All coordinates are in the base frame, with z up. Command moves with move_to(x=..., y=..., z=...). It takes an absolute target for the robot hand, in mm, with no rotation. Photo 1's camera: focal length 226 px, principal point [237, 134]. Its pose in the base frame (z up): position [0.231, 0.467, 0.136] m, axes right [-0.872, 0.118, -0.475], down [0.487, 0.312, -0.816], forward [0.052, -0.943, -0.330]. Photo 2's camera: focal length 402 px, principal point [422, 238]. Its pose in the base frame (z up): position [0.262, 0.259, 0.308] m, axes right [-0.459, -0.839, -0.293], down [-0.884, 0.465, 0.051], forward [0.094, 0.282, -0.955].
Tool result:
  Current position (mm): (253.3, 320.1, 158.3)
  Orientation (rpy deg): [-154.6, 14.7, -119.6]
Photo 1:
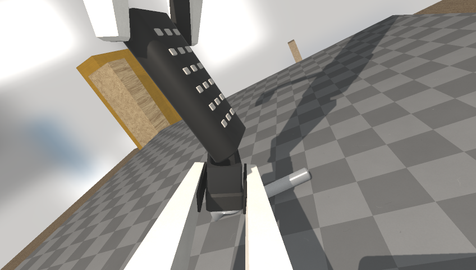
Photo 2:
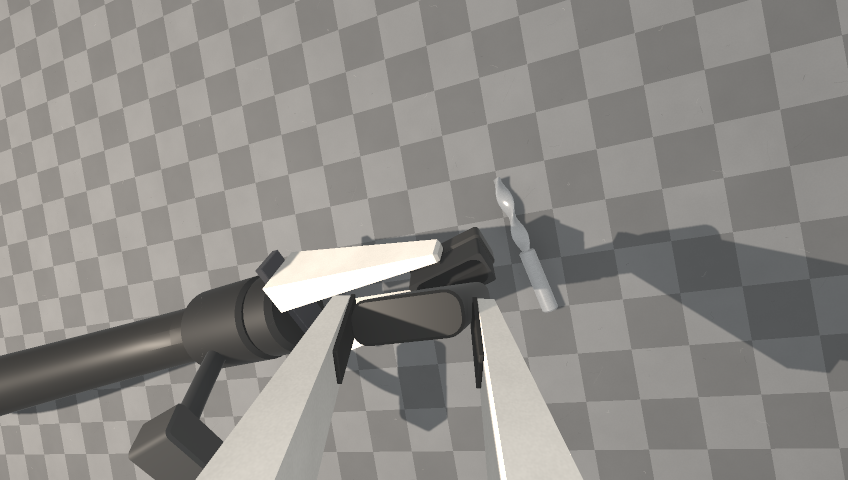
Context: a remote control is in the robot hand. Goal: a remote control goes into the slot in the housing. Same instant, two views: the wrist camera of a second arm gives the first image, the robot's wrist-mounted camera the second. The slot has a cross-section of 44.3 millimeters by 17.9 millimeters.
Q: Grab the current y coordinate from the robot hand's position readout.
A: 320.1
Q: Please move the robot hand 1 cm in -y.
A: move_to(x=253.3, y=310.1, z=158.3)
